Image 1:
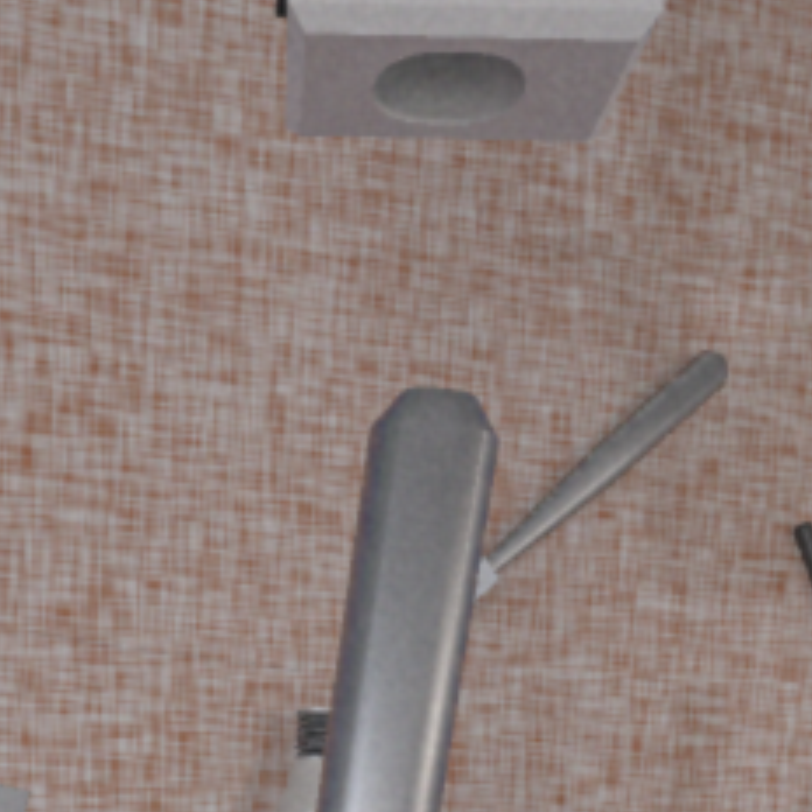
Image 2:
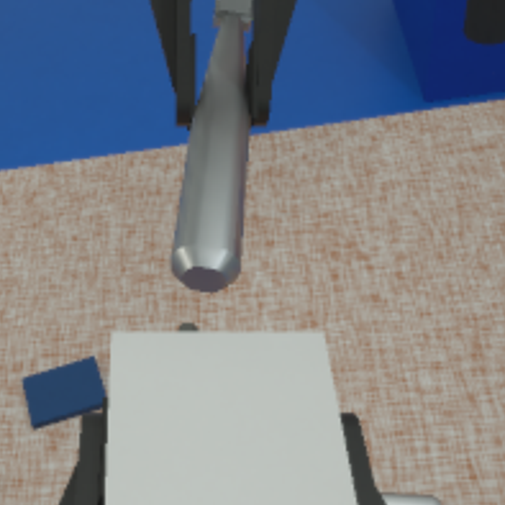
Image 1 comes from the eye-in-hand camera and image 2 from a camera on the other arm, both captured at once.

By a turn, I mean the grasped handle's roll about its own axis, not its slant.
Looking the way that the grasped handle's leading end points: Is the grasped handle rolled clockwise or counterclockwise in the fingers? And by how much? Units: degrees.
6° counterclockwise
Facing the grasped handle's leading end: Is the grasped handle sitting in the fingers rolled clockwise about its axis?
Yes
